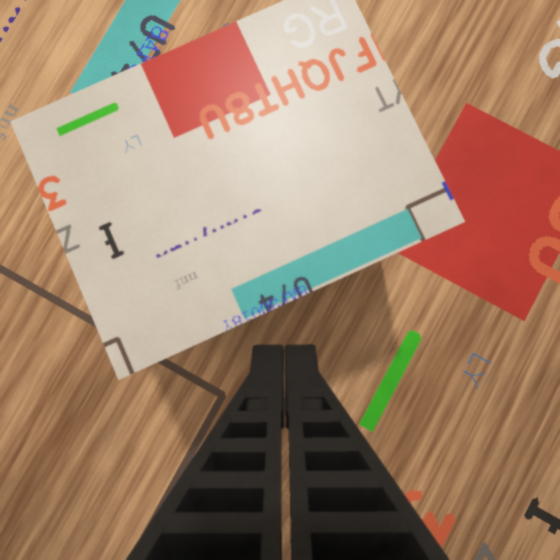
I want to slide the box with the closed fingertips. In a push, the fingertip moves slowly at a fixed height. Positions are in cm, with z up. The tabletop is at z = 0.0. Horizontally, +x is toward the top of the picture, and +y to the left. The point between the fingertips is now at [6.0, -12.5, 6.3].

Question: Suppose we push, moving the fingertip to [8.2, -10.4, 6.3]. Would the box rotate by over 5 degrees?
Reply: Yes

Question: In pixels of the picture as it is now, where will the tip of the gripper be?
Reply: [215, 277]

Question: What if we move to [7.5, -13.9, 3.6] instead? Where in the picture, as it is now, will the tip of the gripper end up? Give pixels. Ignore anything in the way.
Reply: [321, 301]

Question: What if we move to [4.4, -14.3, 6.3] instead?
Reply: [346, 409]

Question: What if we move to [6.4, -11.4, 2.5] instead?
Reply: [257, 328]

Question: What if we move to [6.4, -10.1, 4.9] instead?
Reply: [213, 334]

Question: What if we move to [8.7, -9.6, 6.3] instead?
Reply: [186, 259]

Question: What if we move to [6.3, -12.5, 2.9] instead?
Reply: [283, 330]

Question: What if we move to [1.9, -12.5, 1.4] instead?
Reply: [283, 430]
